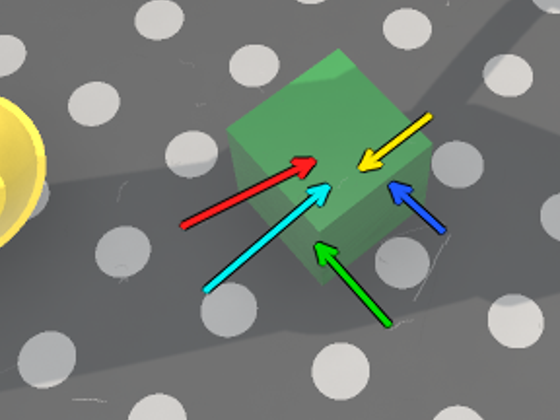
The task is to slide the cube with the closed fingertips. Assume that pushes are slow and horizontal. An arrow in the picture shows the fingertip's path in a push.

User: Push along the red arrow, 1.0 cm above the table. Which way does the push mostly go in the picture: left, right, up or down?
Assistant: right

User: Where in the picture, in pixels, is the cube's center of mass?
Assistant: (330, 168)

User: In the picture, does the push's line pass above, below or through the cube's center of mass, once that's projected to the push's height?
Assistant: Above it

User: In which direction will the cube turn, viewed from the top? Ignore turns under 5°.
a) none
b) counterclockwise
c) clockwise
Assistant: c
